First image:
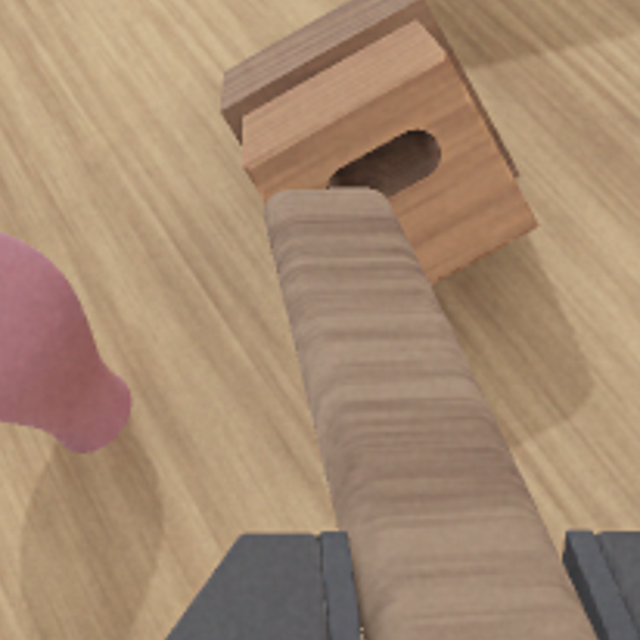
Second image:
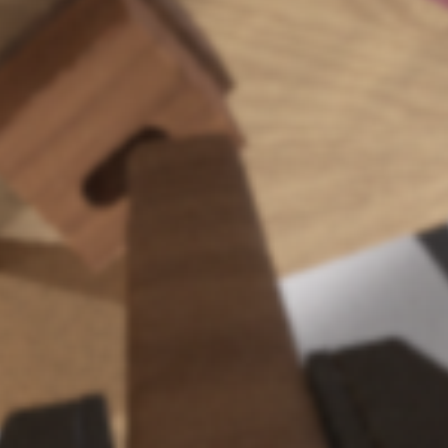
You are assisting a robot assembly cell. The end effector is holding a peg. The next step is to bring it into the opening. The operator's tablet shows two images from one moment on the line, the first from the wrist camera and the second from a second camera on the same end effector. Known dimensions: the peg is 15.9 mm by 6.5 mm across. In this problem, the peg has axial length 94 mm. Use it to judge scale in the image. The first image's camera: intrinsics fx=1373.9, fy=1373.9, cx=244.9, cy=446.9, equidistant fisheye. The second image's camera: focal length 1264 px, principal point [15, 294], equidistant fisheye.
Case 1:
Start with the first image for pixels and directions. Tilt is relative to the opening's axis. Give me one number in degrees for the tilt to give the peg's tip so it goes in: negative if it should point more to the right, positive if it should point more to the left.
-2.7°
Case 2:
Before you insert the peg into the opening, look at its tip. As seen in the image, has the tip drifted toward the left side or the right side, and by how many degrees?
The left side, 2.7 degrees
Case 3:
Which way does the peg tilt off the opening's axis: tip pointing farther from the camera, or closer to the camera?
closer
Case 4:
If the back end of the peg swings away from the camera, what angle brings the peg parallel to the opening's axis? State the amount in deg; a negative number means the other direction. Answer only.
-5.0
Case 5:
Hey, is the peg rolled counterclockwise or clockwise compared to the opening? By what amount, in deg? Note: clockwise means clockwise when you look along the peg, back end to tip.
clockwise, 30.8°
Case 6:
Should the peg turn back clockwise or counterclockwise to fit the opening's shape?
counterclockwise
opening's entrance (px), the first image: [384, 172]
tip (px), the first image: [327, 213]
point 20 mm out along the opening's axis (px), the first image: [400, 214]
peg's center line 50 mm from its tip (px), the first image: [396, 401]
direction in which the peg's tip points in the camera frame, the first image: [-0.07, -0.49, 0.87]
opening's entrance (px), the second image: [127, 167]
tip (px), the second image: [183, 159]
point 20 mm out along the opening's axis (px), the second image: [139, 219]
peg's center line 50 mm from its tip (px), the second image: [203, 299]
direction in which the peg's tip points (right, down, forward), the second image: [0.08, -0.38, 0.92]
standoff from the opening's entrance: 9.2 mm
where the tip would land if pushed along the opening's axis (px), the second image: [175, 138]
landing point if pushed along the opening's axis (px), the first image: [323, 194]
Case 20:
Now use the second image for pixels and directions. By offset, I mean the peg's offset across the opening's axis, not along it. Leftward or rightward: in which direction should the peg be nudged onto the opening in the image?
Leftward
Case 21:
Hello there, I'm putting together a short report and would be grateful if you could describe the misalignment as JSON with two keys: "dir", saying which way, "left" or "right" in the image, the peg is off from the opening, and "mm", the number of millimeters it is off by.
{"dir": "right", "mm": 8.0}
